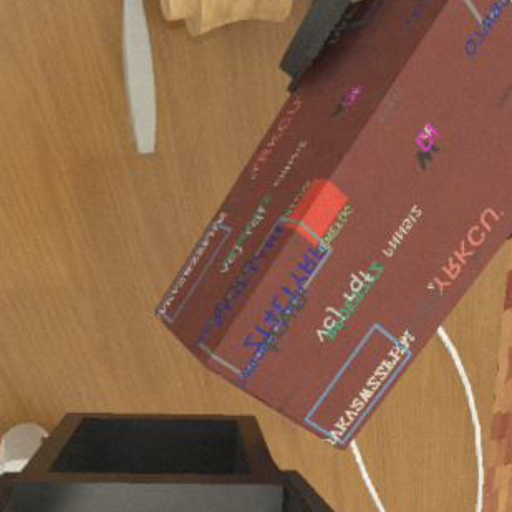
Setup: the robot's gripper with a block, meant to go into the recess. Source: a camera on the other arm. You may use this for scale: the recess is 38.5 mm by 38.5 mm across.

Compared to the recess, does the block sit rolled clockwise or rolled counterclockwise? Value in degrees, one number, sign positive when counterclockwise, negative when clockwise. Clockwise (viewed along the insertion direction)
20
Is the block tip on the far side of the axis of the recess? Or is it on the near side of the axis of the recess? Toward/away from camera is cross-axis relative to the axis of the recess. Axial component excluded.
Far side
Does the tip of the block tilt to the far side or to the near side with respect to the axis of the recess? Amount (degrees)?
Near side, 3 degrees
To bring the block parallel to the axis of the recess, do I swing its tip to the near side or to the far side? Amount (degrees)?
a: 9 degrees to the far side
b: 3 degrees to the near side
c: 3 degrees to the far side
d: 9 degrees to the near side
c
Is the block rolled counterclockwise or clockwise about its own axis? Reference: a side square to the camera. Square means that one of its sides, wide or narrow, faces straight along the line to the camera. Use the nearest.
Counterclockwise
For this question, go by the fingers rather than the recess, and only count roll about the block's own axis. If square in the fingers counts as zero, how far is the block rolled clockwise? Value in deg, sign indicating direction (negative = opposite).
-20
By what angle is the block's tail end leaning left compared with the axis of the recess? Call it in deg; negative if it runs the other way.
-33
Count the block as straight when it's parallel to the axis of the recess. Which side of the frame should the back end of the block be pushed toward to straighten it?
Left
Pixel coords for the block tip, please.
[243, 379]
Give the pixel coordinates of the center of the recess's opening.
[156, 442]
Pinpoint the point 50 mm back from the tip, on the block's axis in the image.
[387, 171]
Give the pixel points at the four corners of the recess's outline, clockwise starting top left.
[83, 417], [237, 419], [252, 474], [46, 472]
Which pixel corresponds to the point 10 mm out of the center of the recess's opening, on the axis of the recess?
[155, 397]
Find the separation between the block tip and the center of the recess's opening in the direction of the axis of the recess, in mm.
13 mm
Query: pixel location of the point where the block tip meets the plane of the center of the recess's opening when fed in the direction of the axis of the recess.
[240, 437]
